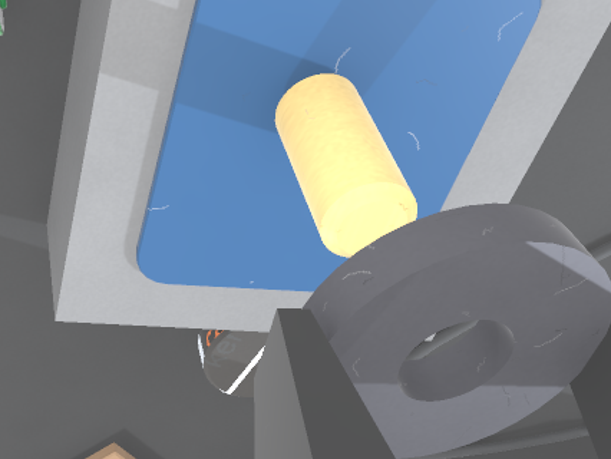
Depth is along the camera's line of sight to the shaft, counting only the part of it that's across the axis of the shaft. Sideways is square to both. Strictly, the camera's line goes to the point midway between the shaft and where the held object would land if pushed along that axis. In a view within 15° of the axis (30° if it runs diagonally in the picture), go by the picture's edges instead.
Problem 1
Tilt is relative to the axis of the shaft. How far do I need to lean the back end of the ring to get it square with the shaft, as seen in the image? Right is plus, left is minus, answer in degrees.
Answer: -6°

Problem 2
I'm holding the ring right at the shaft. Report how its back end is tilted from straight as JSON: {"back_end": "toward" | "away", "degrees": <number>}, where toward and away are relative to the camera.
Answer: {"back_end": "away", "degrees": 4}

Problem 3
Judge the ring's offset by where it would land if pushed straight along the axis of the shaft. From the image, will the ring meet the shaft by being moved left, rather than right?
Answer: Yes

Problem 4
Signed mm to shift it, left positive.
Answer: 1 mm

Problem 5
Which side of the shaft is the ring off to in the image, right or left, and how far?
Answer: Right, 1 mm
